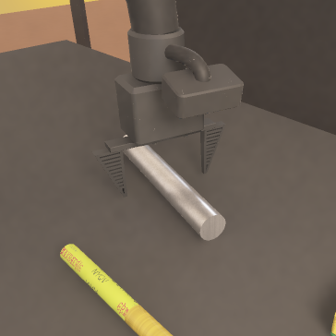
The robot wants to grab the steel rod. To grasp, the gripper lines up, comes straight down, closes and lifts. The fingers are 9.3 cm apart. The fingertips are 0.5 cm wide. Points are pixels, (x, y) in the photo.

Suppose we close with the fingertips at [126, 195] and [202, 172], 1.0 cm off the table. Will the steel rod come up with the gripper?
Yes
